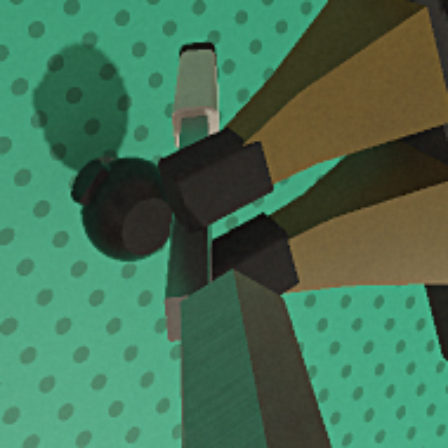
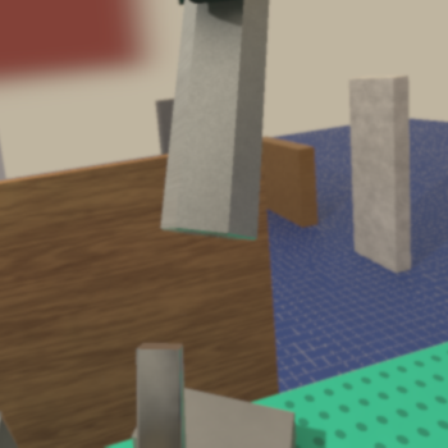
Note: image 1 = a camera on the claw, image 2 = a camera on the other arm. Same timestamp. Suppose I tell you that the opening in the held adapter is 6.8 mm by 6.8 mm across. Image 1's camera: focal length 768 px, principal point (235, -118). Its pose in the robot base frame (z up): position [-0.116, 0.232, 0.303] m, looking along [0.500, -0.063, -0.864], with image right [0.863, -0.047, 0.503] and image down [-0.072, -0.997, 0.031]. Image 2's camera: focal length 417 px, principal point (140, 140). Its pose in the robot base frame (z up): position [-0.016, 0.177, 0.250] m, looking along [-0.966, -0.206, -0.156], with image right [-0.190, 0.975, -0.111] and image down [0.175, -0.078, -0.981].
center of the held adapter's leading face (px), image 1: (232, 329)
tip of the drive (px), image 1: (188, 317)
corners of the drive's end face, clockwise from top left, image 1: (163, 298), (209, 293), (213, 337), (168, 342)
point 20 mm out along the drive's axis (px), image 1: (184, 428)
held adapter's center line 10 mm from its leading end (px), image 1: (239, 376)
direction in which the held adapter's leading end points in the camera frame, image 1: [-0.08, 0.08, 0.99]
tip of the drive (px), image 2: (160, 346)
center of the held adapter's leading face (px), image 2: (207, 234)
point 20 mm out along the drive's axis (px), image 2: (157, 214)
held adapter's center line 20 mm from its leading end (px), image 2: (217, 106)
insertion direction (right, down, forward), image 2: [0.01, 0.95, -0.32]
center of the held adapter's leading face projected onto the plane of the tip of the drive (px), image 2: (214, 354)
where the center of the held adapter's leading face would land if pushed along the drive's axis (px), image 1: (228, 256)
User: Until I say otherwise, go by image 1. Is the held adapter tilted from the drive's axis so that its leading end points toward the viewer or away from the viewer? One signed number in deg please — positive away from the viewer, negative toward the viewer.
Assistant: 8
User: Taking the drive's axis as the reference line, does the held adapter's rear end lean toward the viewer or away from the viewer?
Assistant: toward
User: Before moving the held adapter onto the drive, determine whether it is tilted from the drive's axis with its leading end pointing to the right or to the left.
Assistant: left
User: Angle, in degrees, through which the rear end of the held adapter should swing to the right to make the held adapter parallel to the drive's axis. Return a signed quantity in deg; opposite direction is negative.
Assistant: -3
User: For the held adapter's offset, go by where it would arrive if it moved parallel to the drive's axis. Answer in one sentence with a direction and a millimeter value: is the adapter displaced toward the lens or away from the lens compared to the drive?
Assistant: It is displaced 8.7 mm toward the lens.
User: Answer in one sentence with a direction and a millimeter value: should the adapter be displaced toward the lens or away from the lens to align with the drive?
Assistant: It should be displaced 8.7 mm away from the lens.
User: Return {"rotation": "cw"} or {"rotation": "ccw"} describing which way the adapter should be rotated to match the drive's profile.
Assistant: {"rotation": "cw"}
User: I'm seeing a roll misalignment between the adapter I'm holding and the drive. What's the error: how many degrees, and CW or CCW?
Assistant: 24° CCW
